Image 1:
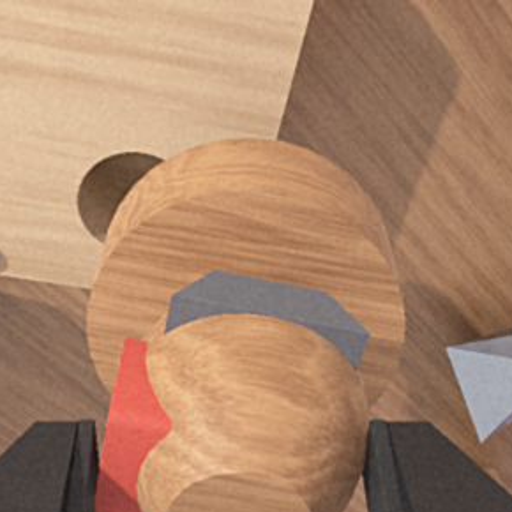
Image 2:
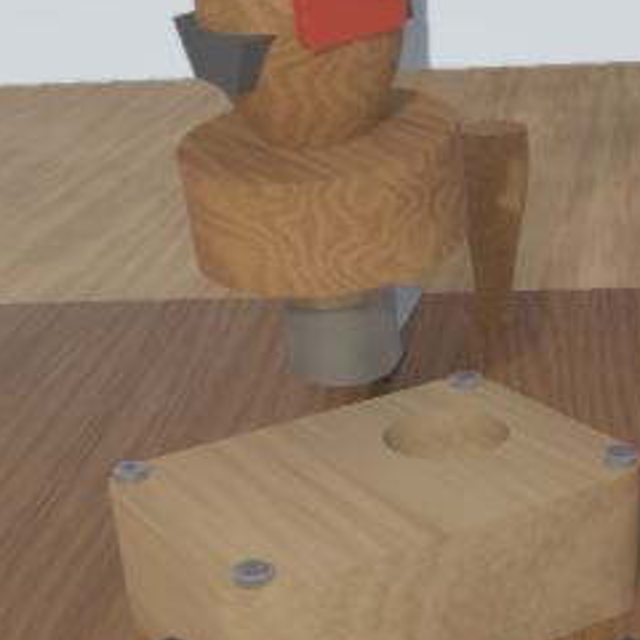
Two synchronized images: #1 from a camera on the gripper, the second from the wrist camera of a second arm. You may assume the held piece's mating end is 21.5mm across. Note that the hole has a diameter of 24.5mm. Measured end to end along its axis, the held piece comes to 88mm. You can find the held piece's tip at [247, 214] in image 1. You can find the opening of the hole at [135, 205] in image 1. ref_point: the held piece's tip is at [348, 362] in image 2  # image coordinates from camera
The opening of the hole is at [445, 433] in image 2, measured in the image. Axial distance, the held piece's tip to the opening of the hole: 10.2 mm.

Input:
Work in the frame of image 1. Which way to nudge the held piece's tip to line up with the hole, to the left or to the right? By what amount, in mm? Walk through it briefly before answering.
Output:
Tip at [247, 214], hole at [135, 205]
Gap along the axis ≈ 10.2 mm
Pushed straight in, it lands at [245, 186]
Its miss has a component of 110.0 px to the right
Scale that way ≈ 4.81 px/mm
Offset = 110.0 / 4.81 = 22.9 mm
So: left, 22.9 mm
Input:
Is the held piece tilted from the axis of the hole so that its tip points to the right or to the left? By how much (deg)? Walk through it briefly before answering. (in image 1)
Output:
Tip at [247, 214]
50 mm back along its center line: [243, 357]
If it were straight, that would be at [257, 385]
The difference has a component of 16.3 px to the left
At about 6.3 px/mm, that's 16.3 / 6.3 = 2.6 mm
Its rear end leans asin(2.6 / 50) = 3° that way, so its tip points to the right
So: right, 3°
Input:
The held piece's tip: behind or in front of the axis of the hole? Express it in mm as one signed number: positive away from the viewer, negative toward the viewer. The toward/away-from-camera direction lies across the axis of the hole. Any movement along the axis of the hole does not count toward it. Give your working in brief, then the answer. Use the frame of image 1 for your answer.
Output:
Image 1: tip at [247, 214], hole at [135, 205]
Image 2: tip at [348, 362], hole at [445, 433]
Let g be the gap along the axis, d the offset away from image 1's camera, and s the offset to the right in image 1
s ≈ 22.9 mm
In image 1 it looks -0.7 mm out along the axis: 0.53 g + 0.84 d - 0.09 s = -0.7
In image 2 it looks 14.7 mm out along the axis: 0.92 g + 0.25 d + 0.28 s = 14.7
Solving: g = 10.3 mm, d = -4.9 mm
So: -4.9
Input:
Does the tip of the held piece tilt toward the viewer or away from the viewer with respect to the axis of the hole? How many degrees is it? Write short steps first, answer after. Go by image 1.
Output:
If it were straight, the held piece would be seen about 33° from end-on
It's seen about 26° from end-on
Its rear end leans 33 - 26 = 7° toward the viewer, so its tip points away from the viewer
So: away, 7°
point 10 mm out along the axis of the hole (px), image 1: [132, 232]
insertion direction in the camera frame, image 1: [0.01, -0.71, 0.71]
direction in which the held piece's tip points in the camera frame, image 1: [0.06, -0.62, 0.78]
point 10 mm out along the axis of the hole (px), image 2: [444, 384]
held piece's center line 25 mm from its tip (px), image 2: [331, 239]
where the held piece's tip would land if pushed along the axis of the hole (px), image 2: [351, 411]
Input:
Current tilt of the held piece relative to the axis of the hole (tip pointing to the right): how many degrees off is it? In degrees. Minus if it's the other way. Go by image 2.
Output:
3
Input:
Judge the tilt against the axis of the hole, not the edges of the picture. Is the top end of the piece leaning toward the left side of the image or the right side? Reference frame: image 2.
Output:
Left side
